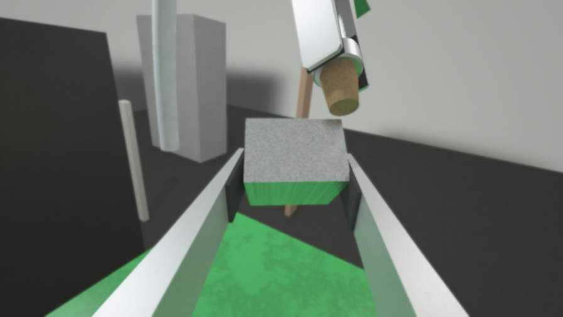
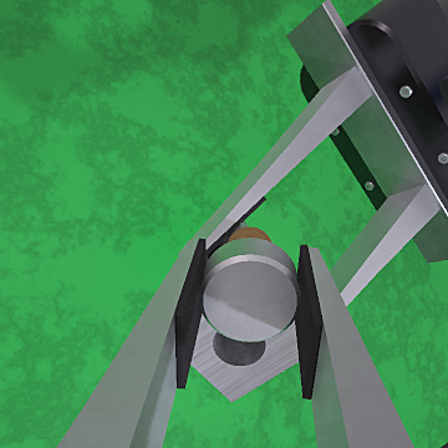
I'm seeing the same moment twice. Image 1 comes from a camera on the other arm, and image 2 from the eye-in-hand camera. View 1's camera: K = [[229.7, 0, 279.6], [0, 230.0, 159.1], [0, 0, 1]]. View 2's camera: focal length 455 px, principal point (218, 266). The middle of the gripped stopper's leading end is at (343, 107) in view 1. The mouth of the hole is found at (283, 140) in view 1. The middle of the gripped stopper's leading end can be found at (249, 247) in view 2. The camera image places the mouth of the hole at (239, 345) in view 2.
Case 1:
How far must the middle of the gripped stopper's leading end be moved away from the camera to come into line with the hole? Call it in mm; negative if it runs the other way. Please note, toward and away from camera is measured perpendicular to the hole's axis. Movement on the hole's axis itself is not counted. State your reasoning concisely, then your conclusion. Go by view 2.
View 2: tip at (249, 247), hole at (239, 345)
View 1: tip at (343, 107), hole at (283, 140)
Let g be the gap along the axis, d the offset away from view 2's camera, and s the offset to the right in view 2
s ≈ 1.2 mm
In view 2 it looks -26.8 mm out along the axis: 0.6 g + 0.8 d - 0.01 s = -26.8
In view 1 it looks 12.8 mm out along the axis: 0.88 g - 0.3 d + 0.37 s = 12.8
Solving: g = 2.1 mm, d = -35.1 mm
So: 35.1
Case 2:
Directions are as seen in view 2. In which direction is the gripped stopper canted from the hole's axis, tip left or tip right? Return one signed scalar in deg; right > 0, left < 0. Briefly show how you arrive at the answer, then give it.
Tip at (249, 247)
20 mm back along its center line: (249, 282)
If it were straight, that would be at (247, 282)
The difference has a component of 2.1 px right
At about 4.19 px/mm, that's 2.1 / 4.19 = 0.5 mm
Its rear end leans asin(0.5 / 20) = 1° that way, so its tip points left
So: -1
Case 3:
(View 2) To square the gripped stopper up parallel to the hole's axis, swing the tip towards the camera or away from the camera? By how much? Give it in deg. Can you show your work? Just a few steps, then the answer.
Tip at (249, 247)
20 mm back along its center line: (249, 282)
If it were straight, that would be at (247, 282)
The difference has a component of 0.0 px away from the camera
At about 3.66 px/mm, that's 0.0 / 3.66 = 0.0 mm
Its rear end leans asin(0.0 / 20) = 0° that way
So: 0 degrees
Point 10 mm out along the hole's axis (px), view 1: (282, 124)
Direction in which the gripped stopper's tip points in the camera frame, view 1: [0.05, 0.92, -0.39]
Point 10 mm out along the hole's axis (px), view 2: (237, 365)
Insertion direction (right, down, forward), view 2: [0.08, -0.45, 0.89]
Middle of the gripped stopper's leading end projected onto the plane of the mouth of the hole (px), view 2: (249, 244)
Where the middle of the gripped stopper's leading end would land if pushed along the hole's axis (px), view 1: (344, 111)
